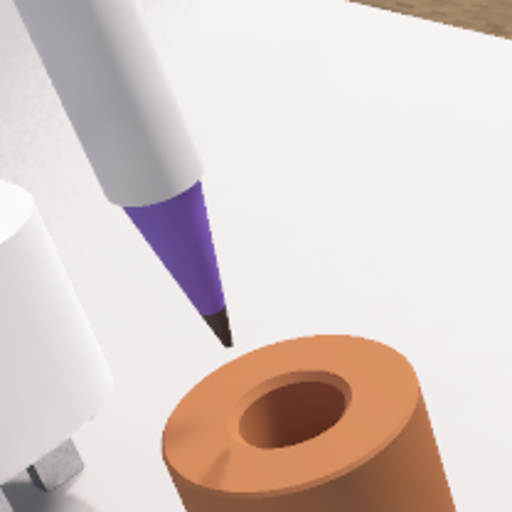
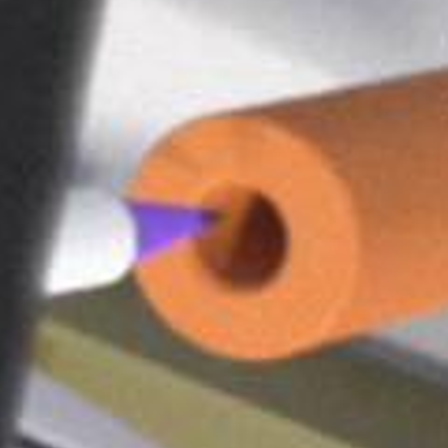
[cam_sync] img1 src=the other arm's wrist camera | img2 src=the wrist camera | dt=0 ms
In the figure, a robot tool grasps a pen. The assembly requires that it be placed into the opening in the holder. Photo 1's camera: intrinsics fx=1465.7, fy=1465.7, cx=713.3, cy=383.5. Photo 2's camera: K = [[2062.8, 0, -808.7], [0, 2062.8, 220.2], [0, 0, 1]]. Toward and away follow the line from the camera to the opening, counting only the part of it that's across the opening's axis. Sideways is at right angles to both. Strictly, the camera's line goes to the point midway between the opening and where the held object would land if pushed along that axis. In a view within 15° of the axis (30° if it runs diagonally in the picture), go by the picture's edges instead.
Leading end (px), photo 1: [228, 345]
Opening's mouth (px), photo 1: [289, 408]
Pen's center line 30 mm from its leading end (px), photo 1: [94, 42]
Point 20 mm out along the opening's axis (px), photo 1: [222, 222]
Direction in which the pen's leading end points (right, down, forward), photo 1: [0.14, 0.77, 0.63]
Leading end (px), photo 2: [220, 214]
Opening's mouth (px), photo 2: [233, 236]
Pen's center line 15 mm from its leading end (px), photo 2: [112, 232]
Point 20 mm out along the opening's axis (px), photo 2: [95, 269]
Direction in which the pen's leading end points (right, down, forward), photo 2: [0.87, -0.11, 0.48]
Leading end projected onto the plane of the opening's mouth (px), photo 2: [263, 204]
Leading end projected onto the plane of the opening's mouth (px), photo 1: [250, 401]
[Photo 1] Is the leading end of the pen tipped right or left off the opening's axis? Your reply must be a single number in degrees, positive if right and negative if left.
2
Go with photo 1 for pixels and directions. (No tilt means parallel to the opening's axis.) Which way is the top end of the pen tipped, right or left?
It's tipped left.
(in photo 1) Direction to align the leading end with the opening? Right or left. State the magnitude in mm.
Right, 3 mm
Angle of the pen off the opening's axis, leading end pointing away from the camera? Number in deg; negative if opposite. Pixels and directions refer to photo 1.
1
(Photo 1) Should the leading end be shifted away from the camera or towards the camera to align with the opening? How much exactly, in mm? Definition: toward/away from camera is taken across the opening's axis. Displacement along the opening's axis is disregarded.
Towards, 3 mm
